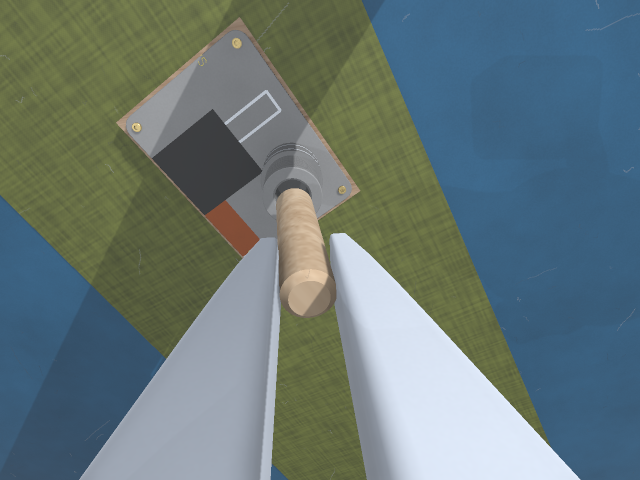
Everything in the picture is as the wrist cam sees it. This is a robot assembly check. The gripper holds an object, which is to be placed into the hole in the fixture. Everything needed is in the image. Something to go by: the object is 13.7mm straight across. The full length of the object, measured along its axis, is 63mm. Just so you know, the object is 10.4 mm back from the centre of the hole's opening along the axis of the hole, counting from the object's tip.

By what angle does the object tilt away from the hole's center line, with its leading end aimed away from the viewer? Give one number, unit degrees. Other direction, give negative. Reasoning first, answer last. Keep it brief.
If it were straight, the object would be seen about 19° from end-on
It's seen about 21° from end-on
Its back end leans 21 - 19 = 2° away from the viewer, so its leading end points toward the viewer
So: -2
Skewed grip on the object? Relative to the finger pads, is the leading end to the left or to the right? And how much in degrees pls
3 degrees left
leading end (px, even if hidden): x=294, y=203
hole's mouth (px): x=292, y=197
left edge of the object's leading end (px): x=281, y=204
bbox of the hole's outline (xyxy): [274, 180, 309, 213]
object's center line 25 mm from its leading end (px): x=298, y=231
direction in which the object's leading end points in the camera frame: [-0.12, -0.44, 0.89]
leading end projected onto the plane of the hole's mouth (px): x=293, y=195
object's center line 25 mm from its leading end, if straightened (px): x=295, y=229
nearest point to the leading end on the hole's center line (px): x=292, y=205
